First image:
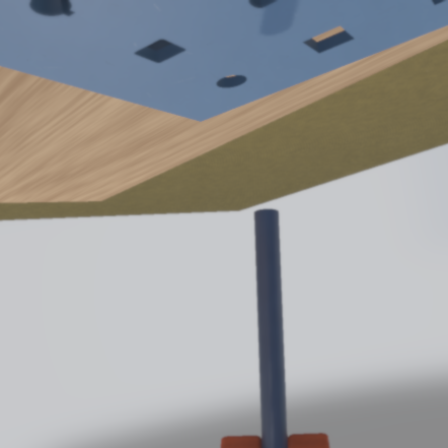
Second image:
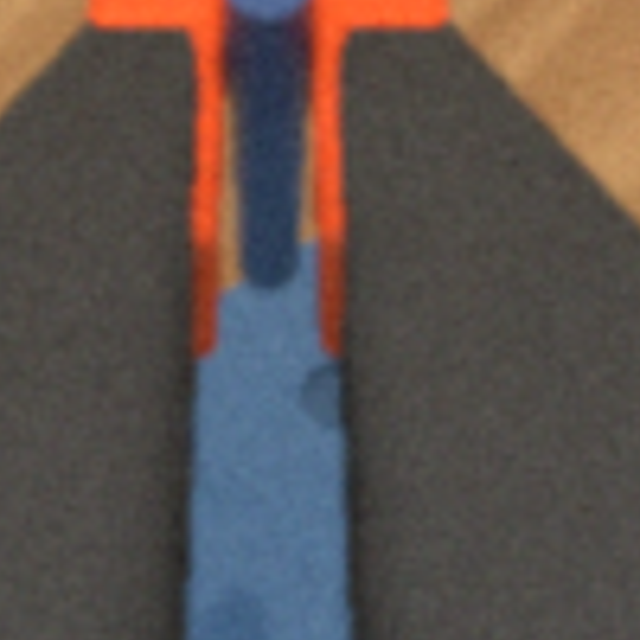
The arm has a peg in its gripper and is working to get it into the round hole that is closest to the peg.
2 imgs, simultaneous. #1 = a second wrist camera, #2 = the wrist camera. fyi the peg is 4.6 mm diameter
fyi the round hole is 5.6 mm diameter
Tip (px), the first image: x=266, y=212
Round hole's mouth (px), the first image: x=231, y=81
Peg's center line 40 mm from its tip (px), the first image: x=274, y=436
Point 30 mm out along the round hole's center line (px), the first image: x=261, y=247
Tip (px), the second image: x=268, y=259
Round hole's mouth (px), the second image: x=336, y=395
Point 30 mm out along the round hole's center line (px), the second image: x=284, y=248
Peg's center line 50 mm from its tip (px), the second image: x=268, y=14
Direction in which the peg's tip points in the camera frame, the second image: [0.00, 0.40, 0.92]
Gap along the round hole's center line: 23.7 mm
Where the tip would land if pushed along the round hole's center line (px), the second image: x=310, y=373
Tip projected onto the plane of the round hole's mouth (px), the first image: x=243, y=83
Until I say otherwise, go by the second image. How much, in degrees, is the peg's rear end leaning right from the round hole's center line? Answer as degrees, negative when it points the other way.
5
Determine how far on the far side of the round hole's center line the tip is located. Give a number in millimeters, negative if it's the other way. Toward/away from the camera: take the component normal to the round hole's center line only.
2.5
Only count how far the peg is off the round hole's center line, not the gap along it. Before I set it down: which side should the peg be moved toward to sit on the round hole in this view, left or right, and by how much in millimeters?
Right, 1.3 millimeters
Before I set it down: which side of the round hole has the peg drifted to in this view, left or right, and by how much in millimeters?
Left, 1.3 millimeters
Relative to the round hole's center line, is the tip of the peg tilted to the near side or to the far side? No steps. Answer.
Far side
